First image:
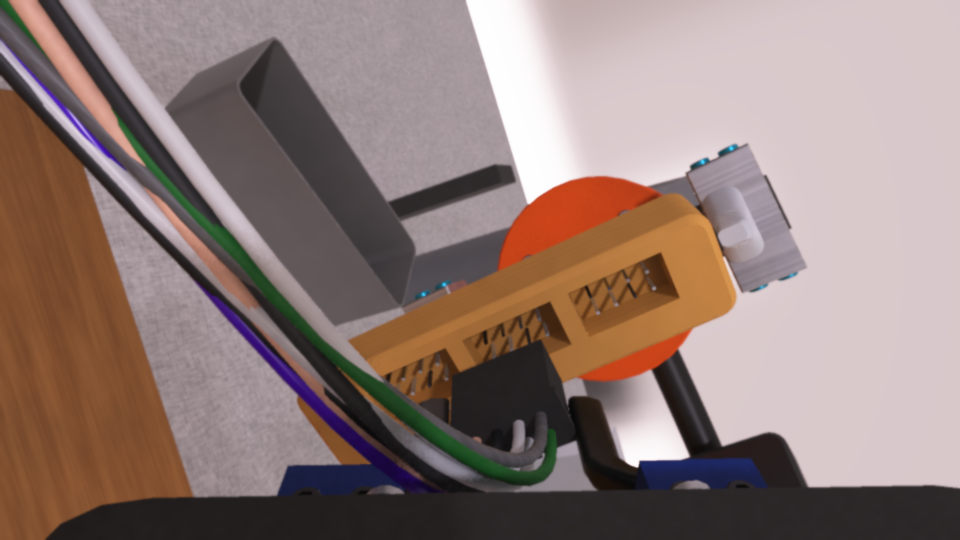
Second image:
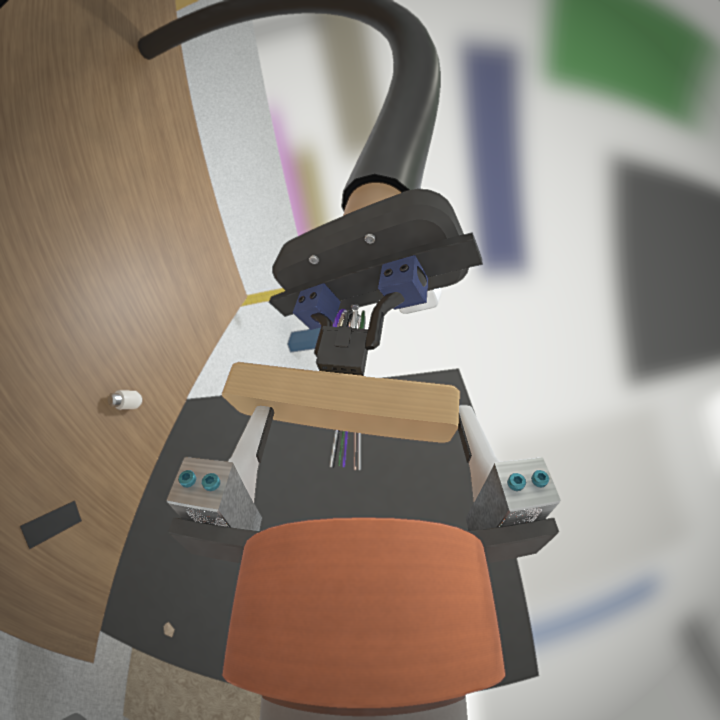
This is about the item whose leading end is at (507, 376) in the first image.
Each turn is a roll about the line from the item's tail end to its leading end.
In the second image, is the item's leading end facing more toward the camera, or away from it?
toward

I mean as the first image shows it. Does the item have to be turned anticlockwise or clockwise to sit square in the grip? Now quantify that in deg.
25.4° clockwise

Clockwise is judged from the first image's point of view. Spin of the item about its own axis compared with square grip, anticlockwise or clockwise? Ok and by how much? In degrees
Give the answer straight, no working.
25.4° anticlockwise

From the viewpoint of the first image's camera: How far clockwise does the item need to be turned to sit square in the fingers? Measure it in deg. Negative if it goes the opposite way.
25.4

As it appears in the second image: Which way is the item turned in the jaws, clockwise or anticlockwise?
clockwise
